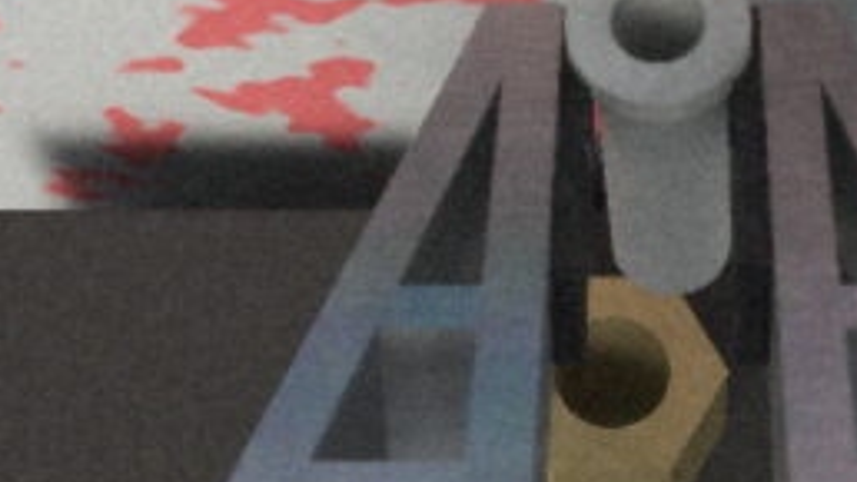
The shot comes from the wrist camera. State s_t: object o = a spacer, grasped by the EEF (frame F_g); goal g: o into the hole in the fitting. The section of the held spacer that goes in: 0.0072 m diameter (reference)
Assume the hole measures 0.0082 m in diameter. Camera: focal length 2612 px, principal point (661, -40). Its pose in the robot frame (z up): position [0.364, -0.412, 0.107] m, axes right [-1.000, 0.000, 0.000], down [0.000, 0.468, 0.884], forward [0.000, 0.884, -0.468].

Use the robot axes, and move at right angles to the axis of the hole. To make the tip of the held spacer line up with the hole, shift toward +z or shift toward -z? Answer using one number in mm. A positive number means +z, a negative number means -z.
0
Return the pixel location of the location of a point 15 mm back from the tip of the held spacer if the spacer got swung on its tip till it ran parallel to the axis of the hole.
(672, 141)
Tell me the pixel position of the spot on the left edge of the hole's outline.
(553, 373)
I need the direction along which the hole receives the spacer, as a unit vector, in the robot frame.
[0.00, 1.00, 0.00]
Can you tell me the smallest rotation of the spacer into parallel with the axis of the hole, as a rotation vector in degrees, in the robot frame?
[-3, 0, -2]
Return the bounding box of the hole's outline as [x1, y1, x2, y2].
[554, 316, 670, 427]
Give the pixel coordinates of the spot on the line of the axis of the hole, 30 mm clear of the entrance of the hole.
(603, 206)
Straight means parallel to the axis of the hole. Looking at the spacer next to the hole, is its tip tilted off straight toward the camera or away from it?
Its tip is tilted off toward the camera.
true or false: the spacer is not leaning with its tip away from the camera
true
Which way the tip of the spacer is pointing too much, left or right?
It points too much to the right.
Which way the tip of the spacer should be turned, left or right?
It should be turned to the left.
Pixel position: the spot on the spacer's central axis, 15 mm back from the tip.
(664, 127)
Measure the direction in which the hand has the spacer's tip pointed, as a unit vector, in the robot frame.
[-0.03, 1.00, 0.06]
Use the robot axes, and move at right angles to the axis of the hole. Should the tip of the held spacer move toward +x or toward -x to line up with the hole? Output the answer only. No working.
+x
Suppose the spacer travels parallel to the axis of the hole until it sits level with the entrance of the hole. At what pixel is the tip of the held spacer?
(670, 373)
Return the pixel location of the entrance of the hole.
(612, 371)
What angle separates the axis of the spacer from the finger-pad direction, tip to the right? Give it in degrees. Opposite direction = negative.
+2
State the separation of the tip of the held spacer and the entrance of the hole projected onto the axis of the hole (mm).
25
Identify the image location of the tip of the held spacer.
(671, 241)
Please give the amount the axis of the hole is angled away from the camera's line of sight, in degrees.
19
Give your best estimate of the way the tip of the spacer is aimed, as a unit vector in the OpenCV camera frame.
[0.03, 0.52, 0.85]
